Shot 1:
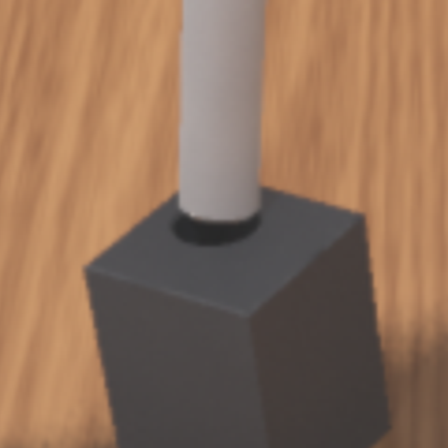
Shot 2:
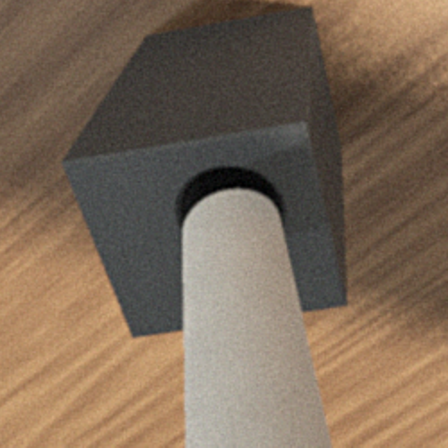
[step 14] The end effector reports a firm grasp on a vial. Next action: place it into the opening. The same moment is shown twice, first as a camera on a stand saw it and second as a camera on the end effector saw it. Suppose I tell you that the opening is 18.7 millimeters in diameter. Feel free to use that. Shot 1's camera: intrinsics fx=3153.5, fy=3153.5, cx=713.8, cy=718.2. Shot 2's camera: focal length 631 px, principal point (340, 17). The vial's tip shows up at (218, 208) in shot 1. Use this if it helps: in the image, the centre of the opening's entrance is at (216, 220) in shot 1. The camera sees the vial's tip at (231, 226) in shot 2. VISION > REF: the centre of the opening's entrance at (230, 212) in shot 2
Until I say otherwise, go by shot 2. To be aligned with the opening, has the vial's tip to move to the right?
no

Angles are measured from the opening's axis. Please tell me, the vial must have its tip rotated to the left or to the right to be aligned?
To the right.

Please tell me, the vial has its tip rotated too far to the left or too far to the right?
Too far to the left.

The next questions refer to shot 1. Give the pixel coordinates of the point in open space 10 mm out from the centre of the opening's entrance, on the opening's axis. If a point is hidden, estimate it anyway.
(210, 180)

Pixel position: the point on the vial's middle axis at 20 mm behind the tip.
(221, 120)

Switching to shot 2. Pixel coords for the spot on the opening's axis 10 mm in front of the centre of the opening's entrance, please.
(222, 251)

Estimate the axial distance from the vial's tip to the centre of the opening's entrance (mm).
3

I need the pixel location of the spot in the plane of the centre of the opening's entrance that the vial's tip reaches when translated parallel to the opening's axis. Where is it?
(234, 214)

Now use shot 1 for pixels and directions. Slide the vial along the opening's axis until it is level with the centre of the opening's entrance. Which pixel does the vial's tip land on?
(220, 220)

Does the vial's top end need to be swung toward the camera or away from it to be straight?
The top end needs to be swung toward the camera.

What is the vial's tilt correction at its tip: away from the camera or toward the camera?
The tip needs 8° away from the camera.
